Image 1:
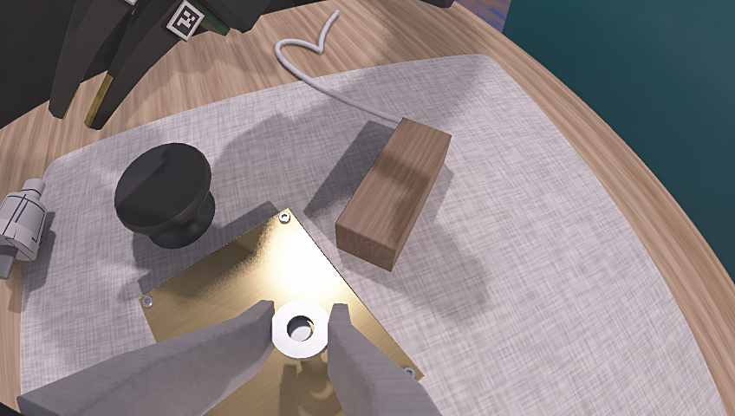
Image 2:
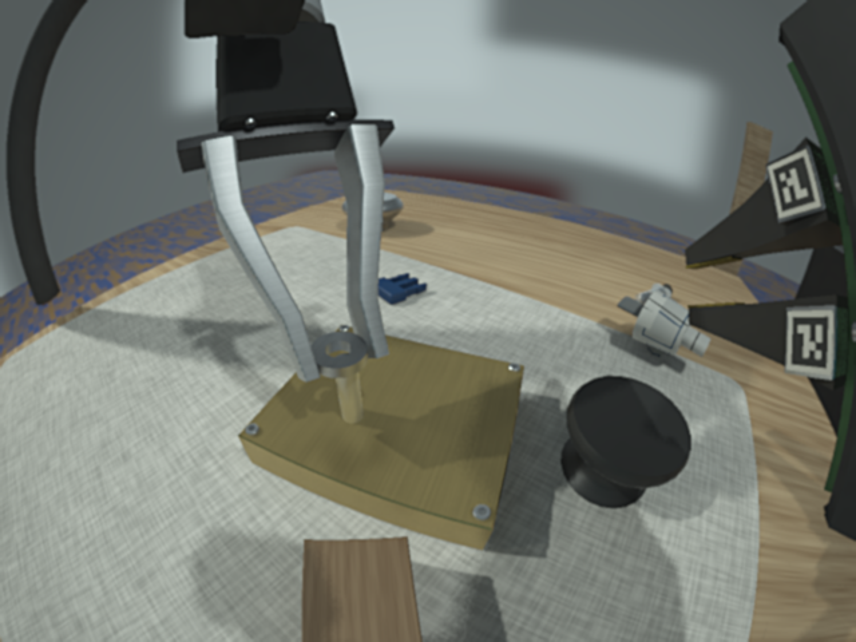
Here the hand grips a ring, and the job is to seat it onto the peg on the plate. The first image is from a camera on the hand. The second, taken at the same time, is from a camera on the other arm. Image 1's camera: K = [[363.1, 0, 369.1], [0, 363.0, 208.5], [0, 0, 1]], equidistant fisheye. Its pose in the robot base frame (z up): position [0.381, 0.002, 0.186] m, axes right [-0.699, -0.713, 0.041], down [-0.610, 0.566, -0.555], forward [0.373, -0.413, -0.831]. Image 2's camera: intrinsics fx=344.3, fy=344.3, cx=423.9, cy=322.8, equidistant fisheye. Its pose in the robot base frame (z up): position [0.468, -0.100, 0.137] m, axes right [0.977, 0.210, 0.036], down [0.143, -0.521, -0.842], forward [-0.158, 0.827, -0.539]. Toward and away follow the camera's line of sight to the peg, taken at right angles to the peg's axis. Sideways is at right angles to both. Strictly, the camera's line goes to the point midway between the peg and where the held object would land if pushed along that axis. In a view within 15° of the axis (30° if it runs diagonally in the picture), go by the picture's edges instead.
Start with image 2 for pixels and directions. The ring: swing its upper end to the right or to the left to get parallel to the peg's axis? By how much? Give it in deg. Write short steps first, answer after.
Bottom at (339, 358)
10 mm back along its center line: (337, 338)
If it were straight, that would be at (336, 337)
The difference has a component of 0.8 px to the right
At about 2.68 px/mm, that's 0.8 / 2.68 = 0.3 mm
Its upper end leans asin(0.3 / 10) = 2° that way, so its bottom points to the left
So: Left, 2°
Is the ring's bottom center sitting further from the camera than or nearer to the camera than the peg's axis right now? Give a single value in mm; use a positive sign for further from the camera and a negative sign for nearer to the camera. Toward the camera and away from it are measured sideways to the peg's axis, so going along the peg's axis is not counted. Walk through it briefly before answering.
Image 2: bottom at (339, 358), peg at (345, 360)
Image 1: bottom at (302, 332), peg at (298, 329)
Let g be the gap along the axis, d the offset away from image 2's camera, and s the offset to the right in image 2
s ≈ -2.1 mm
In image 2 it looks 1.0 mm out along the axis: 0.78 g + 0.62 d + 0.01 s = 1.0
In image 1 it looks -1.8 mm out along the axis: 0.29 g - 0.62 d + 0.73 s = -1.8
Solving: g = 0.7 mm, d = 0.8 mm
So: 0.8
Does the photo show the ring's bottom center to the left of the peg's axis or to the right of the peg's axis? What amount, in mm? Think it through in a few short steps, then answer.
Bottom at (339, 358), peg at (345, 360)
Gap along the axis ≈ 0.7 mm
Pushed straight on, it lands at (339, 360)
Its miss has a component of 5.4 px to the left
Scale that way ≈ 2.56 px/mm
Offset = 5.4 / 2.56 = 2.1 mm
So: Left, 2.1 mm
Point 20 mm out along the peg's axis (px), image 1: (289, 313)
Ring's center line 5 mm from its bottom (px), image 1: (300, 328)
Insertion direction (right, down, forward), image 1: [-0.04, 0.55, 0.83]
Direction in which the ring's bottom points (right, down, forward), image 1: [-0.03, 0.60, 0.80]
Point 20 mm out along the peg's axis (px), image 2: (339, 316)
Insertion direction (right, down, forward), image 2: [-0.04, 0.84, 0.54]
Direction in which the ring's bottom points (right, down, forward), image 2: [-0.08, 0.82, 0.57]
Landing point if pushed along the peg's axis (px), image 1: (302, 332)
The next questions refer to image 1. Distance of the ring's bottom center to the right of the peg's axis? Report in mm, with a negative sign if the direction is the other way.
0.8
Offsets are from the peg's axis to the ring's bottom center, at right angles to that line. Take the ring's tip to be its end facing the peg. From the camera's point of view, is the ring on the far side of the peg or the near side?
The near side
